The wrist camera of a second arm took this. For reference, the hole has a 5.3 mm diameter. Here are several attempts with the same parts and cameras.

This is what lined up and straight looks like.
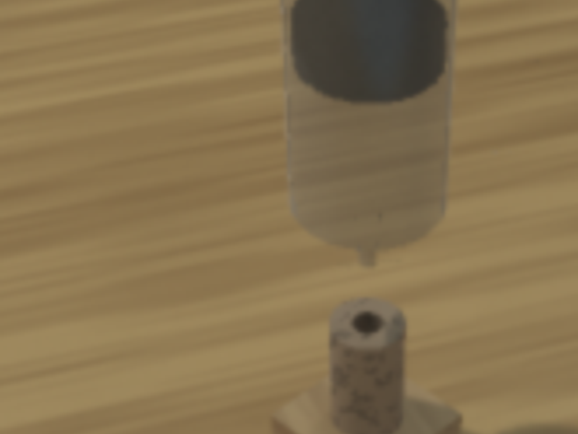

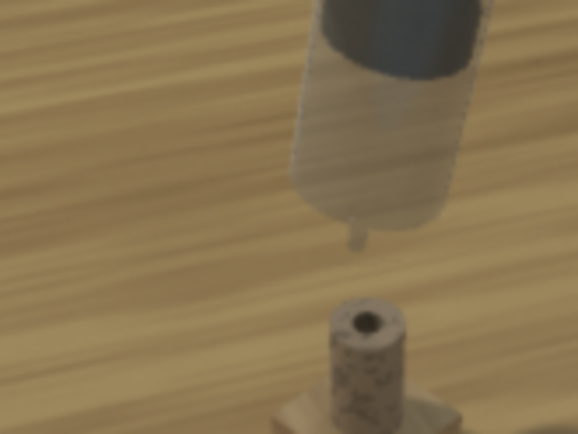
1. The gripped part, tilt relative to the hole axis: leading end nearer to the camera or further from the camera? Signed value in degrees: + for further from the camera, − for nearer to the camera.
-3
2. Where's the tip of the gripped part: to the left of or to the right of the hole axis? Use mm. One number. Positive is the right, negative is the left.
-1.8

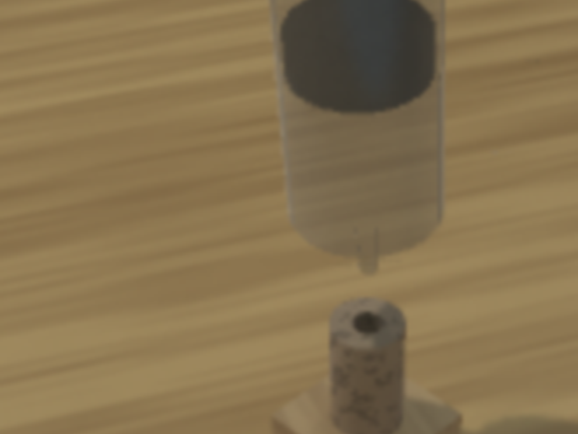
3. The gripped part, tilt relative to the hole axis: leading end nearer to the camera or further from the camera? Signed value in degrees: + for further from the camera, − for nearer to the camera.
0
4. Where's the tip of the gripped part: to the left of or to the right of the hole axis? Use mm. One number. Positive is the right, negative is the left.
0.2

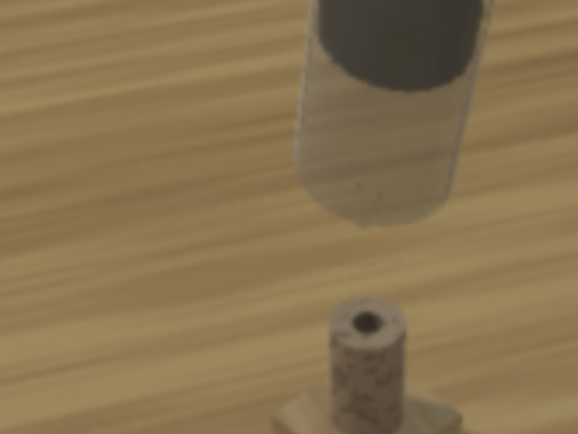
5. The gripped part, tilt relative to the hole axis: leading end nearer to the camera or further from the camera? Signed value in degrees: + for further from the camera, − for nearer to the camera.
8
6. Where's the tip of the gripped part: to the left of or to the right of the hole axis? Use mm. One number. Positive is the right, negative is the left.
-0.4

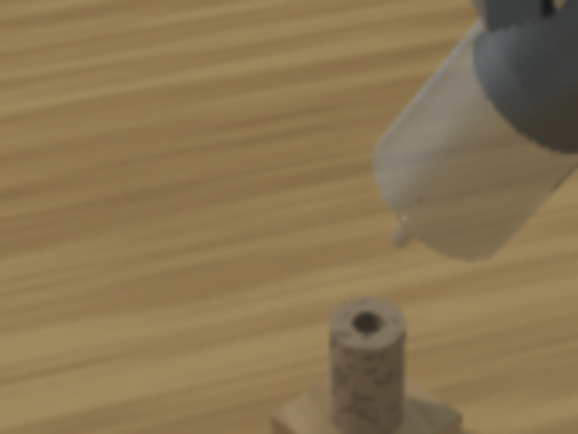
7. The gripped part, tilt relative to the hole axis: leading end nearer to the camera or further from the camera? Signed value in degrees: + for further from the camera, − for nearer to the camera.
8
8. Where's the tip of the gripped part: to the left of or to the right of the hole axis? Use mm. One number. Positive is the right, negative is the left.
4.6

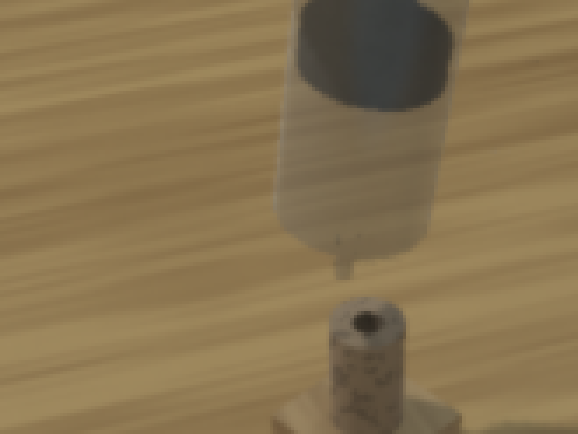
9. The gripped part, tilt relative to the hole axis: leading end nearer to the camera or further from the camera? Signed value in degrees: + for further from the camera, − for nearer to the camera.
-3
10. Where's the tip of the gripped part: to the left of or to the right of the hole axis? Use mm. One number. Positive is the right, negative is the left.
-3.8

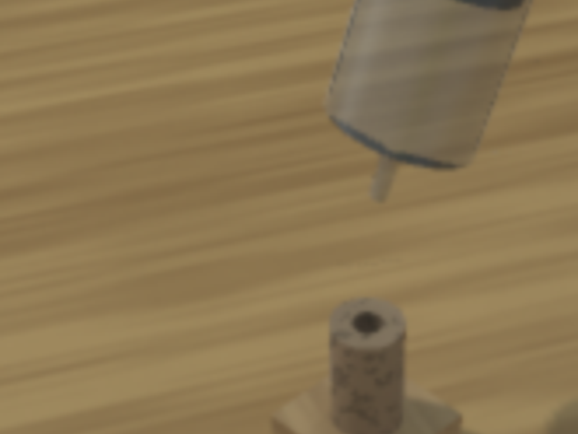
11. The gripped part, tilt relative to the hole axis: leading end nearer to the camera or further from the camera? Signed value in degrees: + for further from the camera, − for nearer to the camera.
-12
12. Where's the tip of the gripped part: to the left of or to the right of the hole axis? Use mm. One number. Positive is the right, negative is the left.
1.3

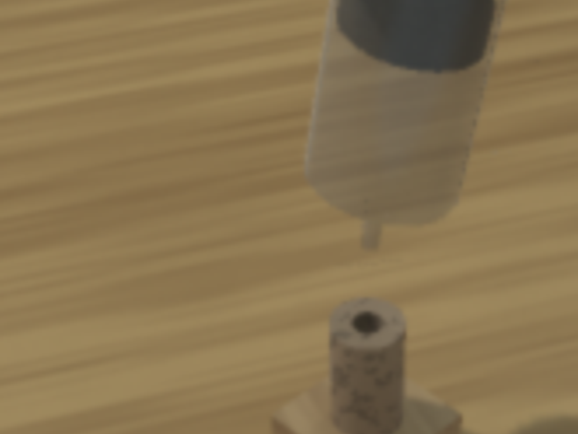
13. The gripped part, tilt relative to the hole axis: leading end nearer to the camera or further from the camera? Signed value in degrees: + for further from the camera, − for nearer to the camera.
-5
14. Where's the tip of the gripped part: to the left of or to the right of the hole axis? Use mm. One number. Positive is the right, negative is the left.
0.2
